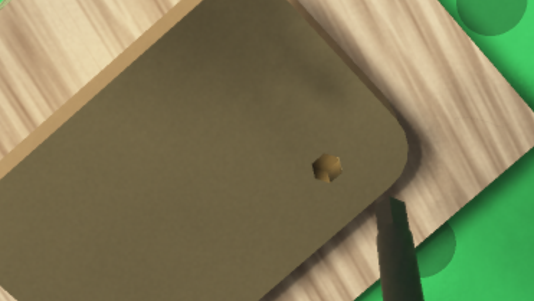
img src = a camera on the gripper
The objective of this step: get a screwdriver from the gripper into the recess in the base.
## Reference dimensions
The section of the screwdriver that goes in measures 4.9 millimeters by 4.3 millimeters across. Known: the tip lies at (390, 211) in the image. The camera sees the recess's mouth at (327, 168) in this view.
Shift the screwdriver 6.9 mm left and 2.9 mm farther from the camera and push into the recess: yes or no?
No. Tilt the screwdriver's back end 5° right, pivoting on its tip. Twist it 5° counterclockwise, as seen from its back end. Then make that move, and push it straight in.
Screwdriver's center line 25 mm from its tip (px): (401, 288)
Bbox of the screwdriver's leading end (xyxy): [374, 195, 406, 226]
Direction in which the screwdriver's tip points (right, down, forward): [-0.10, -0.33, 0.94]
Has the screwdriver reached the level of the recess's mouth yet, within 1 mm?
No
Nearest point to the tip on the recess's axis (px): (351, 245)
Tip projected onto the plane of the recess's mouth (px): (360, 138)
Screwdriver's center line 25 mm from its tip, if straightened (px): (421, 285)
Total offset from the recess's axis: 7.5 mm
